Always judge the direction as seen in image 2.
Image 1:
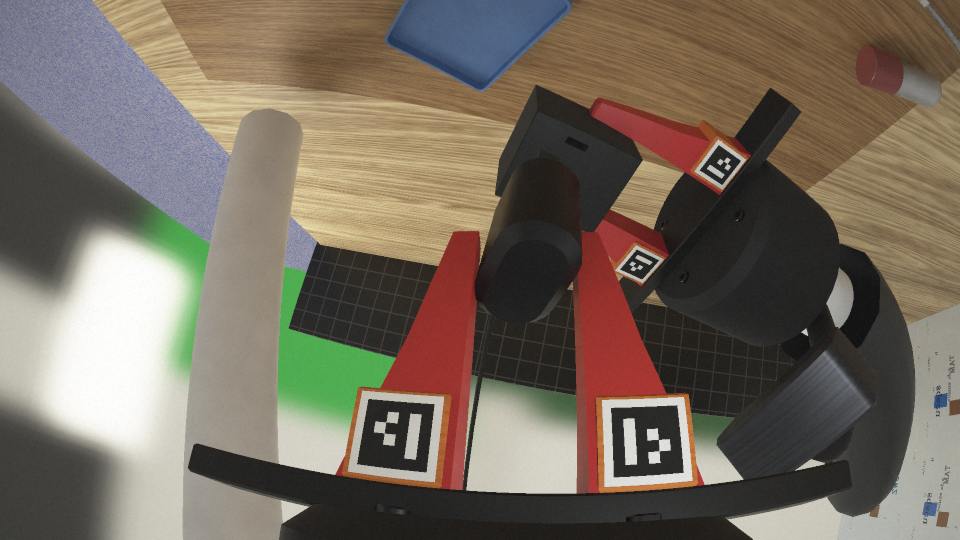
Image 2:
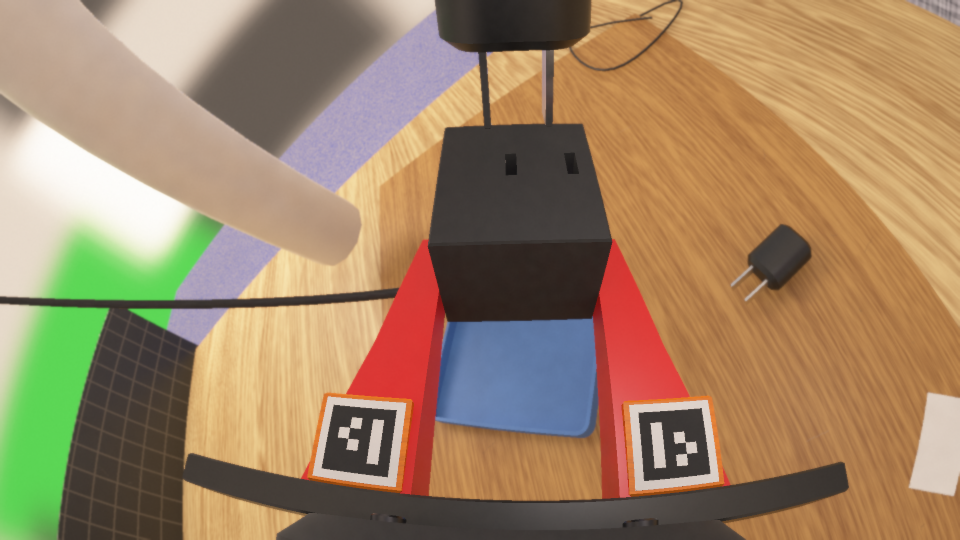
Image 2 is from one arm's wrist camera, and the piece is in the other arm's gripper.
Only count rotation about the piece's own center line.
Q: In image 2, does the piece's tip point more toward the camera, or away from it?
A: away
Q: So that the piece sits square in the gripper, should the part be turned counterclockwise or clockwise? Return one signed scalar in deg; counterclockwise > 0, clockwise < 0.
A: 24
